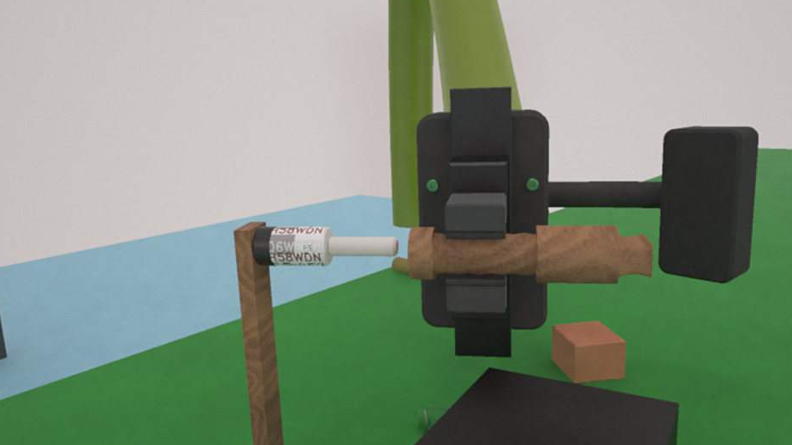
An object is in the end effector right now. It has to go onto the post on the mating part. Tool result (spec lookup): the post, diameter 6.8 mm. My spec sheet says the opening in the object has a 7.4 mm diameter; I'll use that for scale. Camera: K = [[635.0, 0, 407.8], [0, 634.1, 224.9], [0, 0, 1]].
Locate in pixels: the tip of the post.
[397, 246]

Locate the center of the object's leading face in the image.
[411, 253]

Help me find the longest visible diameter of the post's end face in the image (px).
14

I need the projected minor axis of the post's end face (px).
3

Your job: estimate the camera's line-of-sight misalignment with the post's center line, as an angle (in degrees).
79.8

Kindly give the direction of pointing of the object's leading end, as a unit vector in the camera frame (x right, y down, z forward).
[-0.99, 0.00, 0.16]

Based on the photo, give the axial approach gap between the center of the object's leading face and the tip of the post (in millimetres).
5.0

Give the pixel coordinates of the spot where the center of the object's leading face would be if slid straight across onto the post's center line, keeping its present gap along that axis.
[411, 246]

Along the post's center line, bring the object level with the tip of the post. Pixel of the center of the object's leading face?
[397, 253]

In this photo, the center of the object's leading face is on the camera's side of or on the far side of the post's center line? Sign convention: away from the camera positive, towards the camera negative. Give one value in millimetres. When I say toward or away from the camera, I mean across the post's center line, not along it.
0.6

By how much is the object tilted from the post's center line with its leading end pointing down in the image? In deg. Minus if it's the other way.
0.0

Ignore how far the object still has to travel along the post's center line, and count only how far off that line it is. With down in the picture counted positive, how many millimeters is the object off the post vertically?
2.3 mm
